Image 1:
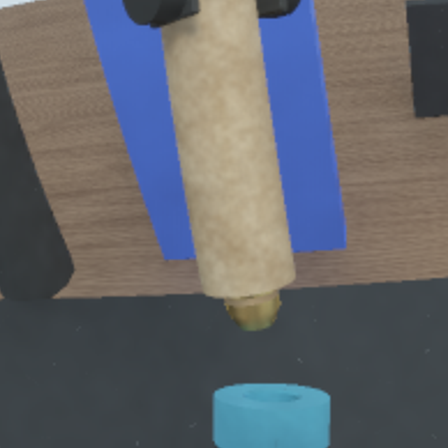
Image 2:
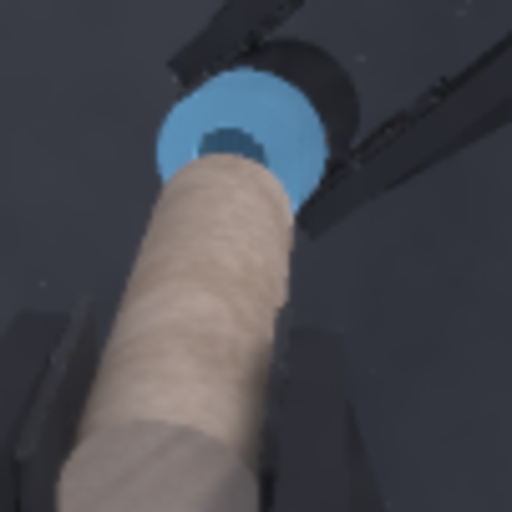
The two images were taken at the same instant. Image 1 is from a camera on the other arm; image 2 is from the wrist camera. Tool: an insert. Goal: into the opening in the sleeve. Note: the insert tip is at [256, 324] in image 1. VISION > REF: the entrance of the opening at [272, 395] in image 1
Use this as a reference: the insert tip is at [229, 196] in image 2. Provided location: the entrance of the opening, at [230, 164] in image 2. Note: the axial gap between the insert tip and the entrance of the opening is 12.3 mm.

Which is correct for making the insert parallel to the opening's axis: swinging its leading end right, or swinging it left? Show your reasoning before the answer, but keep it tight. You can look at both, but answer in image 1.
Leading end at [256, 324]
30 mm back along its center line: [224, 134]
If it were straight, that would be at [263, 134]
The difference has a component of 37.4 px left
At about 6.5 px/mm, that's 37.4 / 6.5 = 5.8 mm
Its rear end leans asin(5.8 / 30) = 11° that way, so its leading end points right
Answer: Left
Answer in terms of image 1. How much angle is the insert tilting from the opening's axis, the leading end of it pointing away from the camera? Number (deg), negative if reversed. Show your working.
If it were straight, the insert would be seen about 83° from end-on
It's seen about 71° from end-on
Its rear end leans 83 - 71 = 12° towards the camera, so its leading end points away from the camera
Answer: 12
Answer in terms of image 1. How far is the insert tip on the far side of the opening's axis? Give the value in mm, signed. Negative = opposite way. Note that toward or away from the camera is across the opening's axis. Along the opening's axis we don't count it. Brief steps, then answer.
Image 1: leading end at [256, 324], opening at [272, 395]
Image 2: leading end at [229, 196], opening at [230, 164]
Let g be the gap along the axis, d the offset away from image 1's camera, and s the offset to the right in image 1
s ≈ -2.7 mm
In image 1 it looks 11.1 mm out along the axis: 0.97 g + 0.23 d = 11.1
In image 2 it looks 2.6 mm out along the axis: 0.48 g + 0.88 d + 0.04 s = 2.6
Solving: g = 12.3 mm, d = -3.6 mm
Answer: -3.6
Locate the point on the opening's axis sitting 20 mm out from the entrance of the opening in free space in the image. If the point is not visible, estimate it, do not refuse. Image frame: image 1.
[275, 275]
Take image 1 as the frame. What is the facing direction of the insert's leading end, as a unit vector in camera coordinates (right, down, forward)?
[0.13, 0.98, 0.14]
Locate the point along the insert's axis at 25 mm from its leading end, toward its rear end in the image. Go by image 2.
[209, 286]
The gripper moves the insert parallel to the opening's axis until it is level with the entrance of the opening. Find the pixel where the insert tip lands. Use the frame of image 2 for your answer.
[265, 160]
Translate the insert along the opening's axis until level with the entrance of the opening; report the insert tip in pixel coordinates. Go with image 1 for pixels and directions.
[255, 400]
